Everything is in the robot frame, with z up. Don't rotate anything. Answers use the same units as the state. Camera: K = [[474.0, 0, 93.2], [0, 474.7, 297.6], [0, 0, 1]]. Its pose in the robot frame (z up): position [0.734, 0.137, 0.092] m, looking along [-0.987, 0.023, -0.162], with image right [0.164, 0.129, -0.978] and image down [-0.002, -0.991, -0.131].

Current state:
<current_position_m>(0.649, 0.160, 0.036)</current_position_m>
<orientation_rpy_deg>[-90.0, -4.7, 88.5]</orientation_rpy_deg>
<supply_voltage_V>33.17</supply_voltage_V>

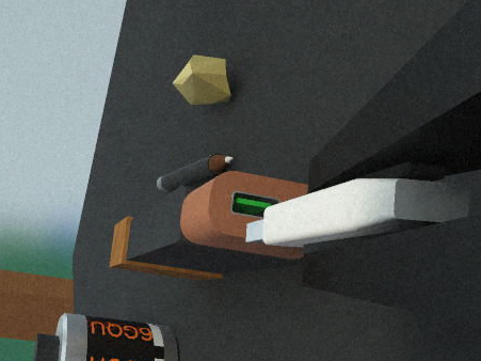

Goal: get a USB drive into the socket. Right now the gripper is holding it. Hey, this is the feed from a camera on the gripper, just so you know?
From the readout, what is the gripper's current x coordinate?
0.649 m

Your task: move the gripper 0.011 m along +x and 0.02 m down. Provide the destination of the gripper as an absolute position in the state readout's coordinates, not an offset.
(0.660, 0.160, 0.016)
